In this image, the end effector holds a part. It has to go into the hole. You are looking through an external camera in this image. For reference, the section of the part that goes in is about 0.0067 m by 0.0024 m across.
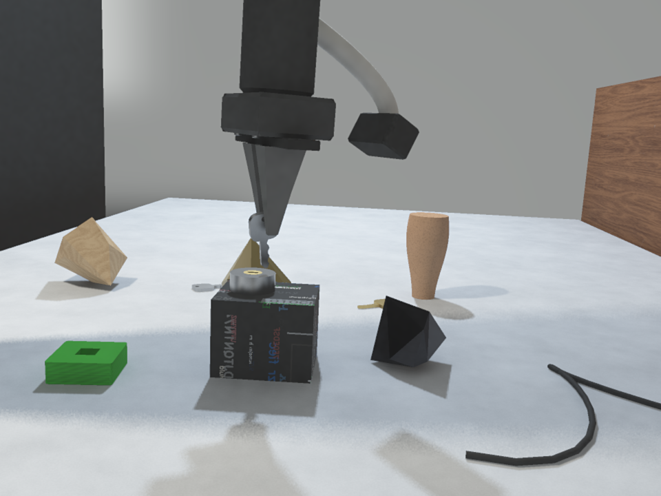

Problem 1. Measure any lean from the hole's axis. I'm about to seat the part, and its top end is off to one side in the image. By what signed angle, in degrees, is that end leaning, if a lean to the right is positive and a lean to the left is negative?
-4°
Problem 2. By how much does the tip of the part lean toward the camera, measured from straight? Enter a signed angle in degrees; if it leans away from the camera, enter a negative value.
-20°
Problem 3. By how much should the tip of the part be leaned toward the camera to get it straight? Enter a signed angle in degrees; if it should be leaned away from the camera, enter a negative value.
20°
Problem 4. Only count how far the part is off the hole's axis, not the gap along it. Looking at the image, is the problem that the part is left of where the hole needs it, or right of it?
It's right of it.
